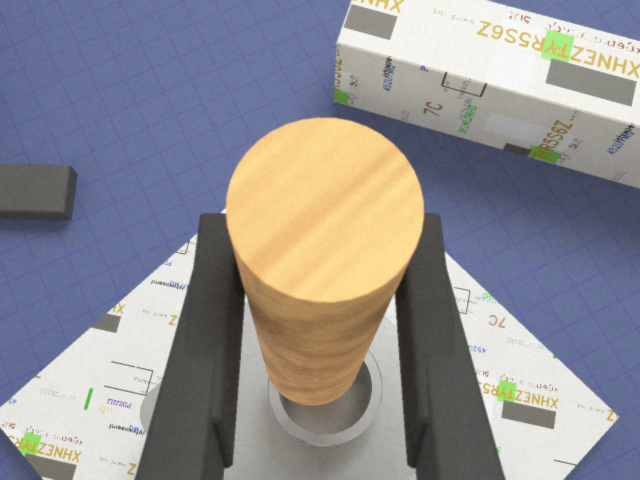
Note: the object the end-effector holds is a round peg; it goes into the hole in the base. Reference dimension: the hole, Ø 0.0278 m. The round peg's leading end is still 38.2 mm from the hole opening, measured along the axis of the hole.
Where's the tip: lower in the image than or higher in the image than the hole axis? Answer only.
higher
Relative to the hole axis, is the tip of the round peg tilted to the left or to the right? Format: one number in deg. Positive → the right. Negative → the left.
-1
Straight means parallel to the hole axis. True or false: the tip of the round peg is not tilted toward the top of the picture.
True
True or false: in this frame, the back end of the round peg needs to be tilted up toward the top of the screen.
False
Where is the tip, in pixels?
(312, 357)
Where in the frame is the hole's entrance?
(325, 386)
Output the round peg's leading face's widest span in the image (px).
95
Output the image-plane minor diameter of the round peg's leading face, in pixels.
94
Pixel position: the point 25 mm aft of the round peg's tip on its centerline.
(314, 336)
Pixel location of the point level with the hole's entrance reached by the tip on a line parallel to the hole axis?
(313, 374)
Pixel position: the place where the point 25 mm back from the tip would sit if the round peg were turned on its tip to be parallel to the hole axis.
(311, 341)
